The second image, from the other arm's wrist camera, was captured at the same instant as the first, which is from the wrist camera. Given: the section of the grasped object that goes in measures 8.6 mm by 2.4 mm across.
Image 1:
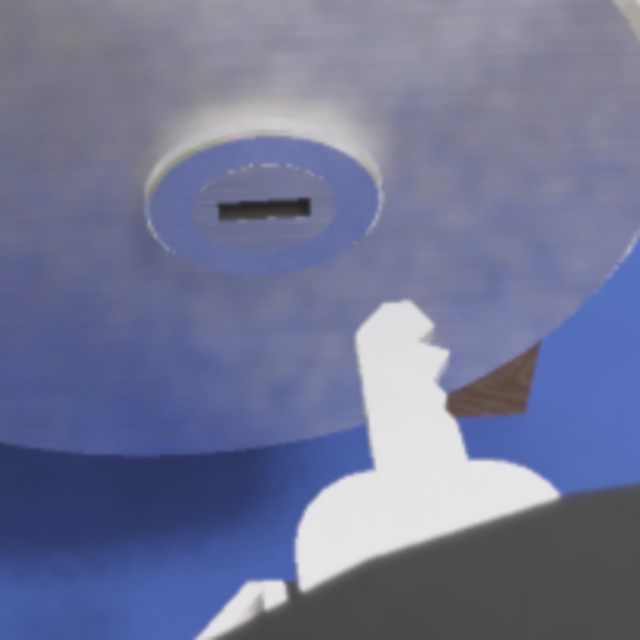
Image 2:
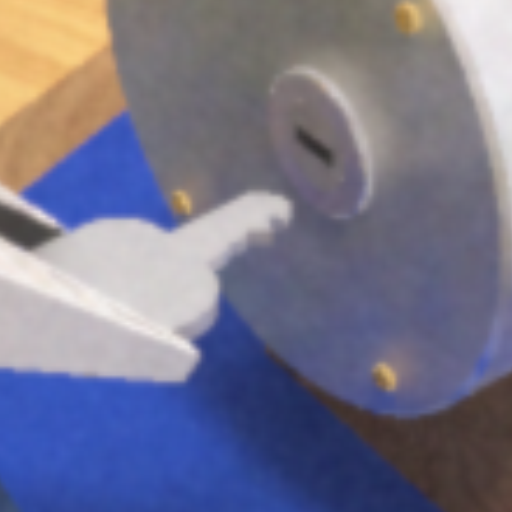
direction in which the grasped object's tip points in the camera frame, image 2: [0.71, -0.43, 0.56]
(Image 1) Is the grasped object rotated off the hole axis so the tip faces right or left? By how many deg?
left, 3°
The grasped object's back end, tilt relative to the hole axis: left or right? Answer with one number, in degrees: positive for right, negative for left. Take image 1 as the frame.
3
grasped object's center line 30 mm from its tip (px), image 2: (115, 292)
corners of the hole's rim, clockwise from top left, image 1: (217, 202), (310, 197), (310, 216), (218, 221)
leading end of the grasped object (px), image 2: (285, 205)
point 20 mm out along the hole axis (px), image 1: (276, 378)
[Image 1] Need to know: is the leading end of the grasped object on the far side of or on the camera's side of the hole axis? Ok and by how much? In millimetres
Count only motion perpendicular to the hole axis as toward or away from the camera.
camera's side, 2.2 mm
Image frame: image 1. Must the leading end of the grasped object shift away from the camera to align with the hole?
yes
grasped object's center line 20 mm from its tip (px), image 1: (425, 492)
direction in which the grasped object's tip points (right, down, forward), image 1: [-0.10, -0.88, 0.46]
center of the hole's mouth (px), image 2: (314, 146)
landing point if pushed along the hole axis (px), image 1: (383, 184)
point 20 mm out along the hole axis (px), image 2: (207, 194)
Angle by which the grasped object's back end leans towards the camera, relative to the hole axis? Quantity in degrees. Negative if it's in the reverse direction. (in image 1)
0
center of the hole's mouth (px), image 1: (264, 209)
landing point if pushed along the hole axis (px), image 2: (364, 169)
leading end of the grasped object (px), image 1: (396, 309)
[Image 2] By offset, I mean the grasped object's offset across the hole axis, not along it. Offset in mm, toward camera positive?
10.6 mm
